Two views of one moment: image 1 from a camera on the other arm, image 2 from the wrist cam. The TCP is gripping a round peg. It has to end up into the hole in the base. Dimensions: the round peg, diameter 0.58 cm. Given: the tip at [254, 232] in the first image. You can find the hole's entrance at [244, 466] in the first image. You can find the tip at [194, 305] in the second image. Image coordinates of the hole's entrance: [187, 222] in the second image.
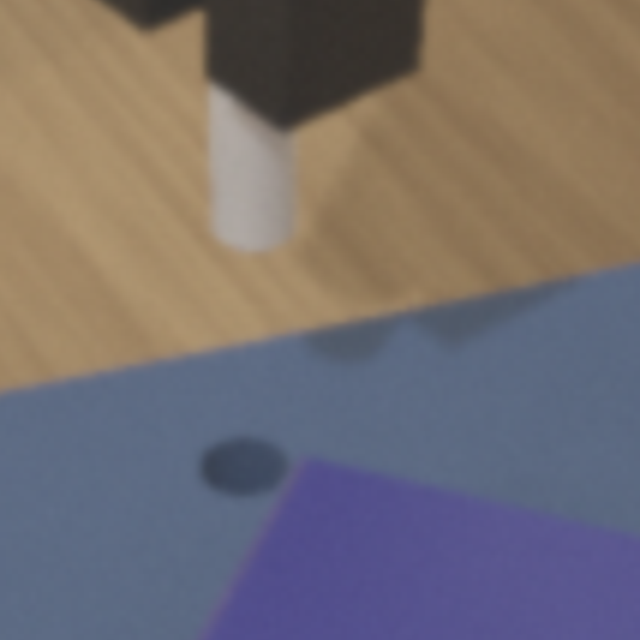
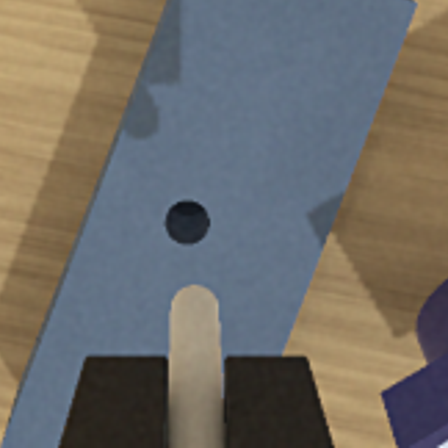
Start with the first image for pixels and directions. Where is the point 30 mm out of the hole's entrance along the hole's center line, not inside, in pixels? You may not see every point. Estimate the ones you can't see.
[240, 130]

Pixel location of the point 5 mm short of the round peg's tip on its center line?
[253, 174]

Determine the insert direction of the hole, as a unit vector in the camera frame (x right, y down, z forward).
[0.03, 0.78, 0.62]

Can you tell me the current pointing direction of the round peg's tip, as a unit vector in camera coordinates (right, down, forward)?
[0.04, 0.77, 0.63]

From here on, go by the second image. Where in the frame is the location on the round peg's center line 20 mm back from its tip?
[195, 420]

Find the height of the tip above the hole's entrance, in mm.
21.9 mm

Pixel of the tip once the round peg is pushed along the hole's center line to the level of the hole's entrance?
[194, 220]

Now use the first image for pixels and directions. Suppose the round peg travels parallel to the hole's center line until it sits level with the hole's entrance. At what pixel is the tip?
[256, 473]

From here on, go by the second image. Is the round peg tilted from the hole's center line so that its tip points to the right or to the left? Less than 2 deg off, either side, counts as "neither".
neither
